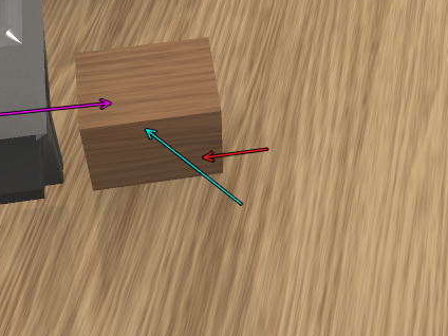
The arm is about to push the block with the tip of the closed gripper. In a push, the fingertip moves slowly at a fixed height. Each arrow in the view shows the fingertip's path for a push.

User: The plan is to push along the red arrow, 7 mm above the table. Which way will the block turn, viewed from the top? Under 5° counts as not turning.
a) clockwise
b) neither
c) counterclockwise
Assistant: a
